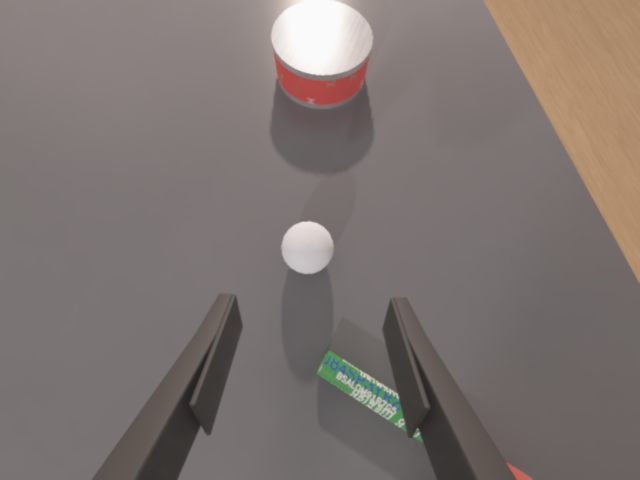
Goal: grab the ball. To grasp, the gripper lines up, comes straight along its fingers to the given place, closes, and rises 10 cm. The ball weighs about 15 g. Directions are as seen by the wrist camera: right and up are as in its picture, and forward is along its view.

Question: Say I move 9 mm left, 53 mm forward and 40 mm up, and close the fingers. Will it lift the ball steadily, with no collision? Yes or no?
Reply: No
